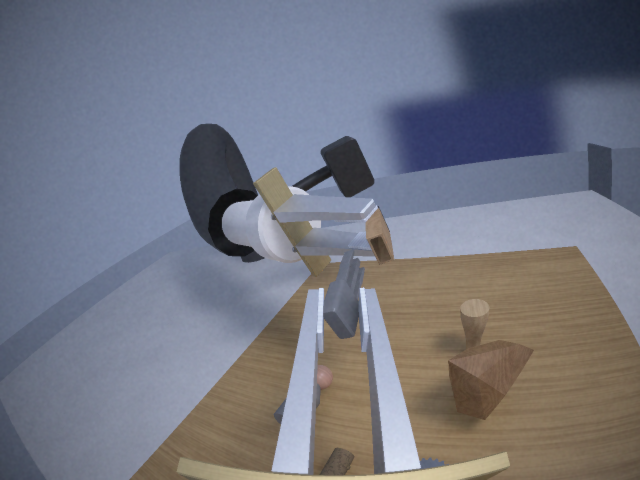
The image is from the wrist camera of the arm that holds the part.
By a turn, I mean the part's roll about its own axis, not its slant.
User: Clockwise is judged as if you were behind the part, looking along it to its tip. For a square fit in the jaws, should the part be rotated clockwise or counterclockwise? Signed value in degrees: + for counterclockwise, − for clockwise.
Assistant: -28.9
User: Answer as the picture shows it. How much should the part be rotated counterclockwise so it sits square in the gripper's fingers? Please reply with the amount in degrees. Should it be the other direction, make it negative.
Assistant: -28.9
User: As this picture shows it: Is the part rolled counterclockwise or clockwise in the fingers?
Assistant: Counterclockwise
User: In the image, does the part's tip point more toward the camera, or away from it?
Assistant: Away
